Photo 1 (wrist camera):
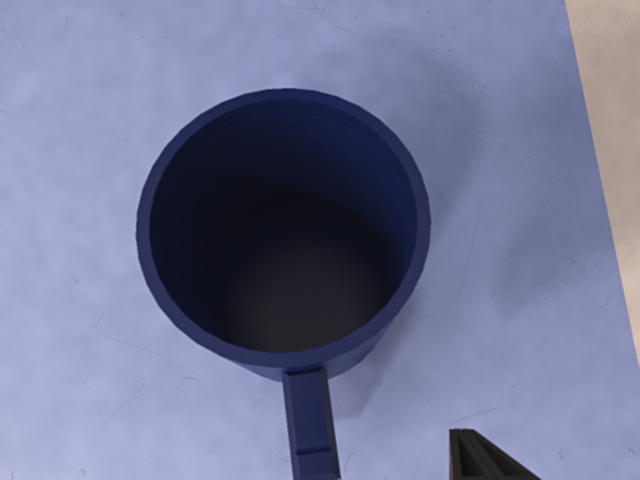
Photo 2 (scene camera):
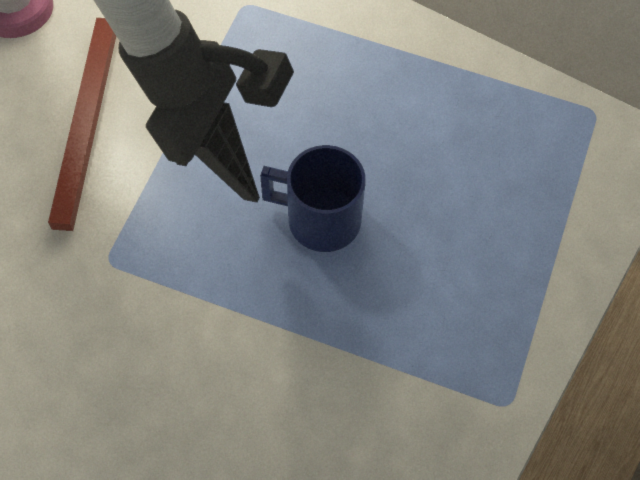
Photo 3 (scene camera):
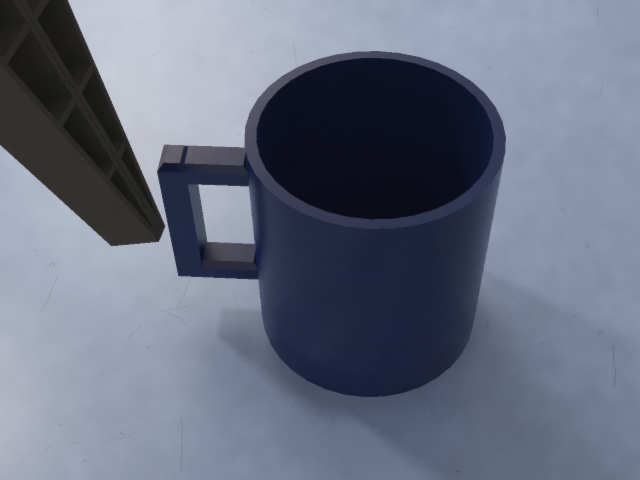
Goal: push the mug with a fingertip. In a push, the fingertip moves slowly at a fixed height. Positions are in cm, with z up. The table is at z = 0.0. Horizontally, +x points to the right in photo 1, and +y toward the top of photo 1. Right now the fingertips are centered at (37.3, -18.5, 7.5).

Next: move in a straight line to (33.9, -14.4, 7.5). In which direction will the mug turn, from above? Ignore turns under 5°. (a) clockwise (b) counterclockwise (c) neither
c

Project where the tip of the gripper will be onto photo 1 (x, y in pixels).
(320, 293)
